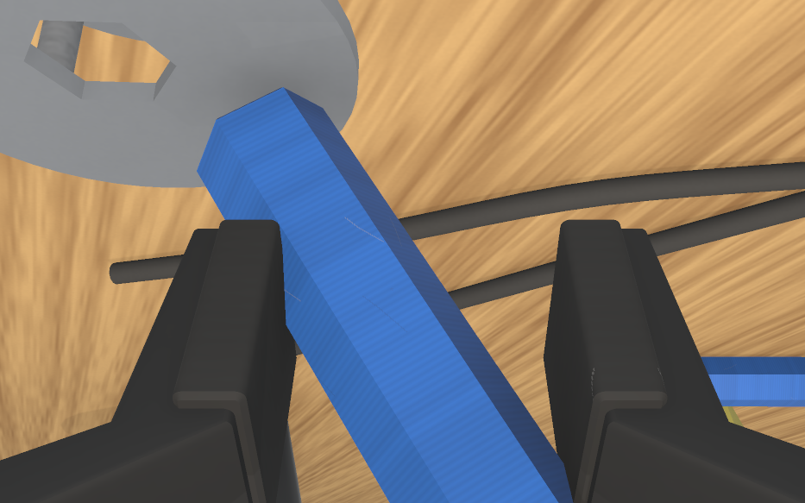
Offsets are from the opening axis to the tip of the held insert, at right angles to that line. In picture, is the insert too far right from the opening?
Yes
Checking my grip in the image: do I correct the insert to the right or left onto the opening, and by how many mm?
Left, 18.2 mm
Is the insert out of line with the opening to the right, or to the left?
right
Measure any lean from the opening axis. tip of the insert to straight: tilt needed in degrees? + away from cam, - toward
-12°
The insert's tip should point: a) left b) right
b
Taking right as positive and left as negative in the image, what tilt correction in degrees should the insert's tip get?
30°
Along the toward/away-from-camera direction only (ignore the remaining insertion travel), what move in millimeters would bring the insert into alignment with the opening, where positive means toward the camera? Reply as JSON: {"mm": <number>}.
{"mm": 0.7}
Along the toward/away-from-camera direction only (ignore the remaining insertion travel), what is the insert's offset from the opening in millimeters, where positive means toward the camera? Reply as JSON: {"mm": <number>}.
{"mm": -0.7}
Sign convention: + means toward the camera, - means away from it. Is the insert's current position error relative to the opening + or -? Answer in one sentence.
The error is -.
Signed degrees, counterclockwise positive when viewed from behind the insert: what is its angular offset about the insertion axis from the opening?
+3
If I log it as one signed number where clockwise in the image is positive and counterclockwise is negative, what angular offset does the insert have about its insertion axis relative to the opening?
-3°
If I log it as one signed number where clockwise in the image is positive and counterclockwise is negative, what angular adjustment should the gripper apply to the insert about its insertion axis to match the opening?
3°
